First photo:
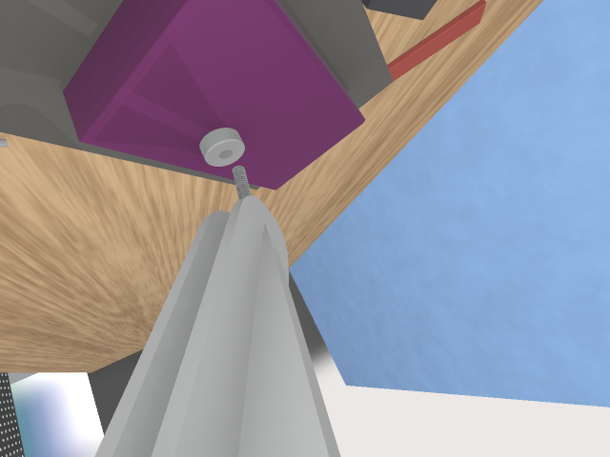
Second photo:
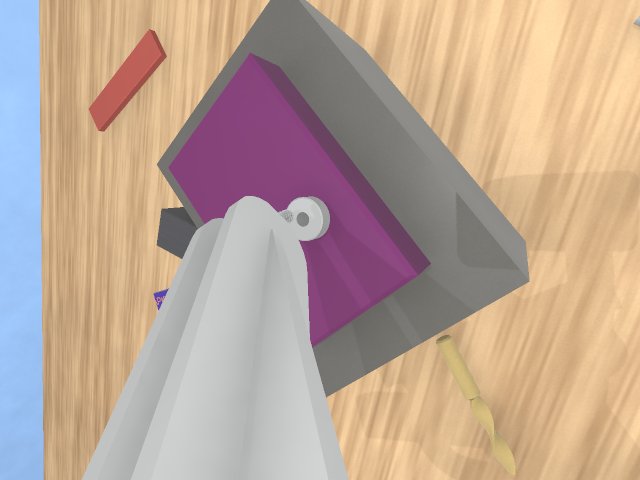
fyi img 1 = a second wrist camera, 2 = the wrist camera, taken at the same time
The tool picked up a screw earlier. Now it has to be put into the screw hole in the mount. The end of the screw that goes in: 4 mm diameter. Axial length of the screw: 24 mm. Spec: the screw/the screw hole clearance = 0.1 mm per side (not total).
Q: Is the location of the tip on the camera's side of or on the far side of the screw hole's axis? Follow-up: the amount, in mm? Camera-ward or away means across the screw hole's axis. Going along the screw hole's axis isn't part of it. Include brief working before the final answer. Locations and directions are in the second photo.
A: The second photo: tip at (287, 216), screw hole at (302, 219)
The first photo: tip at (238, 169), screw hole at (225, 154)
Let g be the gap along the axis, d the offset away from the second photo's camera, and s the offset downward in the second photo
s ≈ -1.6 mm
In the second photo it looks 4.1 mm out along the axis: 0.53 g + 0.85 d + 0.01 s = 4.1
In the first photo it looks 5.4 mm out along the axis: 0.84 g - 0.01 d - 0.55 s = 5.4
Solving: g = 5.4 mm, d = 1.5 mm
=> Far side, 1.5 mm

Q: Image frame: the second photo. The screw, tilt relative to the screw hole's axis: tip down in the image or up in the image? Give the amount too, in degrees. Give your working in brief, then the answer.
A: Tip at (287, 216)
10 mm back along its center line: (272, 222)
If it were straight, that would be at (265, 219)
The difference has a component of 3.8 px down in the image
At about 3.95 px/mm, that's 3.8 / 3.95 = 1.0 mm
Its tail end leans asin(1.0 / 10) = 6° that way, so its tip points up in the image
=> Up, 6°
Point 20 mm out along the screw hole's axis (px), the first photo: (252, 208)
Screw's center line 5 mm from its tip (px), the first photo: (241, 182)
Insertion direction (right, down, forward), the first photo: [-0.45, -0.86, 0.25]
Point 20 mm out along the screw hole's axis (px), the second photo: (259, 227)
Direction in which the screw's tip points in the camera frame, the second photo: [0.29, -0.21, 0.94]
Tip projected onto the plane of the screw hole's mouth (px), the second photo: (297, 214)
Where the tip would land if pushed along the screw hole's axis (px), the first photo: (231, 155)

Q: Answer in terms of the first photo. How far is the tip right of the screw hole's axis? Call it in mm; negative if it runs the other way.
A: 1.5
